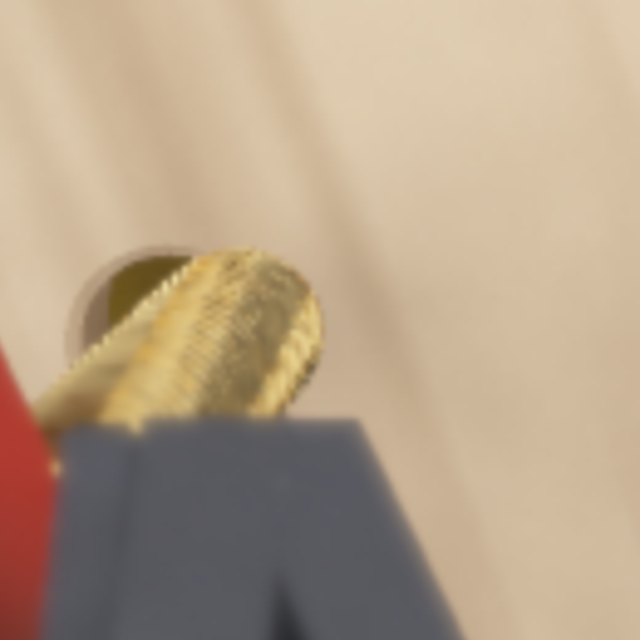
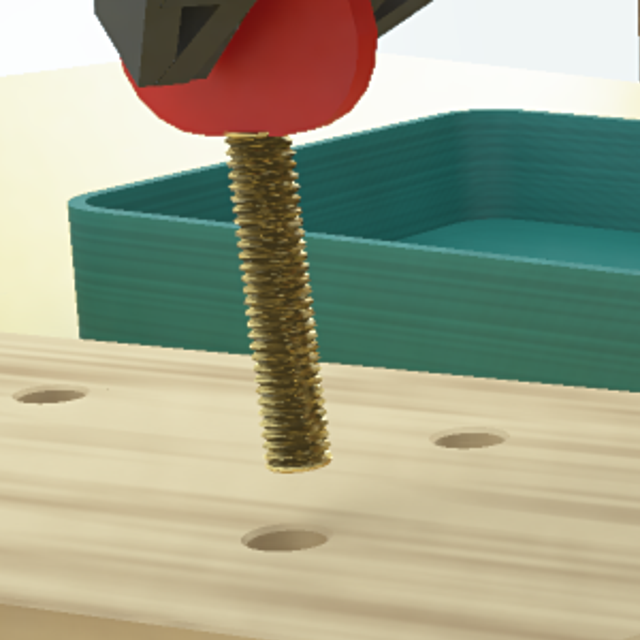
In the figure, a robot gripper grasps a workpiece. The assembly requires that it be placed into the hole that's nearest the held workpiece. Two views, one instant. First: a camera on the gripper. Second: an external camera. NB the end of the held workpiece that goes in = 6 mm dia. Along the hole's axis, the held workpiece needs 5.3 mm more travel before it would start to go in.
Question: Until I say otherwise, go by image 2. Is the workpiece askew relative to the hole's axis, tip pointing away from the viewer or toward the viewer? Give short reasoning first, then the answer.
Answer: Tip at (299, 464)
30 mm back along its center line: (257, 126)
If it were straight, that would be at (276, 126)
The difference has a component of 1.6 px away from the viewer
At about 1.81 px/mm, that's 1.6 / 1.81 = 0.9 mm
Its rear end leans asin(0.9 / 30) = 2° that way, so its tip points toward the viewer
Answer: Toward
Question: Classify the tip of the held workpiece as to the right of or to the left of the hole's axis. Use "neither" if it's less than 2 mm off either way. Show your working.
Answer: Tip at (299, 464), hole at (287, 537)
Gap along the axis ≈ 5.3 mm
Pushed straight in, it lands at (302, 522)
Its miss has a component of 16.7 px to the right
Scale that way ≈ 11.59 px/mm
Offset = 16.7 / 11.59 = 1.4 mm
Answer: neither
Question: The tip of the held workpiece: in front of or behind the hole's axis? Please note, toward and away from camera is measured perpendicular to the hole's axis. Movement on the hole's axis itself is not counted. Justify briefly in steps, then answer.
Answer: Image 2: tip at (299, 464), hole at (287, 537)
Image 1: tip at (243, 327), hole at (172, 350)
Let g be the gap along the axis, d the offset away from image 2's camera, and s the offset to the right in image 2
s ≈ 1.4 mm
In image 2 it looks 6.3 mm out along the axis: 0.95 g + 0.3 d = 6.3
In image 1 it looks -2.0 mm out along the axis: 0.33 g - 0.94 d + 0.03 s = -2.0
Solving: g = 5.4 mm, d = 4.1 mm
Answer: Behind
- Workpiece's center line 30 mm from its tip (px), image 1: (18, 566)
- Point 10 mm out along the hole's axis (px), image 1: (116, 429)
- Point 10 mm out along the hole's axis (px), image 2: (279, 427)
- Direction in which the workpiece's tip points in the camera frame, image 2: [0.06, 0.96, 0.28]
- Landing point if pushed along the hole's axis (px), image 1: (267, 289)
